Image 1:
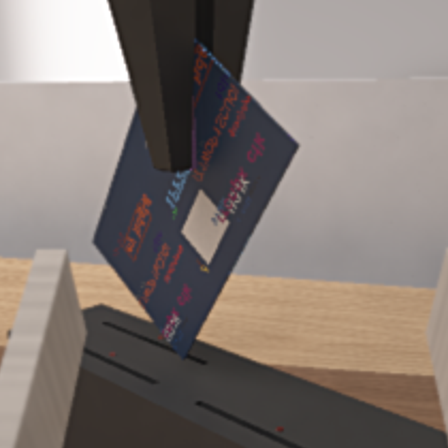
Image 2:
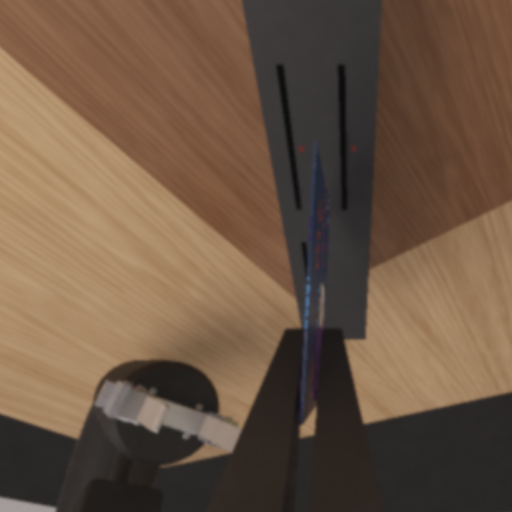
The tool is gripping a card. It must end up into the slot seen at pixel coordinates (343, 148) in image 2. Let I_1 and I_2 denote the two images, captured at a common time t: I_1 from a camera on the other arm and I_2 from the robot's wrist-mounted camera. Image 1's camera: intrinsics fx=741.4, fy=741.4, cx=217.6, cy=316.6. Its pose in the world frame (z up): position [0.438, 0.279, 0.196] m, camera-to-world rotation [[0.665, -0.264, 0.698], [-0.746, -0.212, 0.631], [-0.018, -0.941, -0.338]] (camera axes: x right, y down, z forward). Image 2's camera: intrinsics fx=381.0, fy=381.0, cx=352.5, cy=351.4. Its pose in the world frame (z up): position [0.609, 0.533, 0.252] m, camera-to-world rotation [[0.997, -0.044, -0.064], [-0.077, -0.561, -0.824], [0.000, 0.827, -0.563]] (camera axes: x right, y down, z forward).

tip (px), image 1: (136, 298)
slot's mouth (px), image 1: (151, 341)
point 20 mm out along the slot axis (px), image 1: (148, 286)
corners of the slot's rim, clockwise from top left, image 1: (100, 323), (106, 321), (209, 362), (203, 365)
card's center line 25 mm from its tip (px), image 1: (158, 246)
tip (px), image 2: (323, 180)
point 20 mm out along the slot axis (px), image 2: (342, 177)
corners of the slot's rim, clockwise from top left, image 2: (337, 64), (345, 64), (347, 210), (341, 210)
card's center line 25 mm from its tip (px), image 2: (320, 247)
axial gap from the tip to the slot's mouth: 18 mm
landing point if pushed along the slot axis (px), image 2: (325, 154)
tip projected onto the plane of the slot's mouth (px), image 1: (139, 349)
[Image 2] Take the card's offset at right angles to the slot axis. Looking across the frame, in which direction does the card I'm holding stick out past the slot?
To the left.
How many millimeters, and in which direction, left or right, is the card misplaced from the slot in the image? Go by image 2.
7 mm, left
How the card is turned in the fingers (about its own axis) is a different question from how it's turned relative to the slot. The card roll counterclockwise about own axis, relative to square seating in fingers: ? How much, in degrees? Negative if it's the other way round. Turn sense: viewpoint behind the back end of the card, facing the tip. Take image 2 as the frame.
1
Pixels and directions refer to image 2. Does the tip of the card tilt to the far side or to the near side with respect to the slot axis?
near side
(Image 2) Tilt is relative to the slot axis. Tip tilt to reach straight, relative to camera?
35° away from the camera.
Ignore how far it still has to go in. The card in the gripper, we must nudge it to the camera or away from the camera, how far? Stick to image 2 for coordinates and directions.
To the camera, 3 mm.
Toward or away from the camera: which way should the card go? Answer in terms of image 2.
Toward the camera
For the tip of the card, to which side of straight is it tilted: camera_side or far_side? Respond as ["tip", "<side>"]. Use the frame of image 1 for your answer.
["tip", "far_side"]
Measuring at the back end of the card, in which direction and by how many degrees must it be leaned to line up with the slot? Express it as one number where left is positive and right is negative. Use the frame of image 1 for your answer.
+18°
